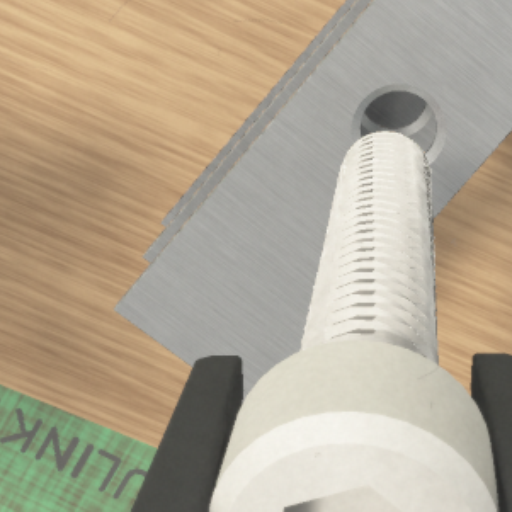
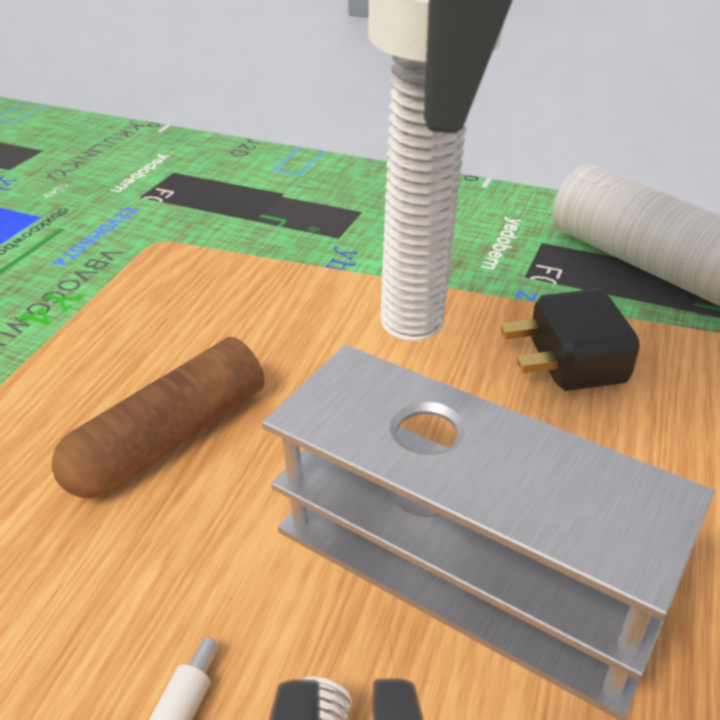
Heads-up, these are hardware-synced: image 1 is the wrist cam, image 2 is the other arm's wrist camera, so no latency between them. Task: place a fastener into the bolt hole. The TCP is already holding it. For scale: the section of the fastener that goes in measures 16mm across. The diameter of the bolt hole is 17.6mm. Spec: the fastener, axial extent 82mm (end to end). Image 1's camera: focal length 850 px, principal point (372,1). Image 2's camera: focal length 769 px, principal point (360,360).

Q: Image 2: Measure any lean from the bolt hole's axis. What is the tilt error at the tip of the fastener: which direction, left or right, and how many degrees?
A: Left, 3°
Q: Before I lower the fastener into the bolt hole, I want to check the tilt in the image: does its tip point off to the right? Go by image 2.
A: No
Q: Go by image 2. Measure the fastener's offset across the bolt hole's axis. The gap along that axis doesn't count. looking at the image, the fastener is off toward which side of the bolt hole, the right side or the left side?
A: the left side
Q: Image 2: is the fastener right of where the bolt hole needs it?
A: no
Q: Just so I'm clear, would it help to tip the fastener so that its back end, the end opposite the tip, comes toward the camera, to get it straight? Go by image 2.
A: No
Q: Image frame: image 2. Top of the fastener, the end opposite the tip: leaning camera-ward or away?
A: Camera-ward
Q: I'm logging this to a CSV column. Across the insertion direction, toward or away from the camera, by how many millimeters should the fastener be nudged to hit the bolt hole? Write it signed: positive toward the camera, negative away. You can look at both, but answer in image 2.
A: -5
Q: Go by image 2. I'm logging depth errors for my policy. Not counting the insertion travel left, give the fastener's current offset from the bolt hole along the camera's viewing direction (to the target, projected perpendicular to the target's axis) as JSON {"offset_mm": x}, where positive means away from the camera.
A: {"offset_mm": -5}
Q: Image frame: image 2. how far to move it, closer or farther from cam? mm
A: farther, 5 mm
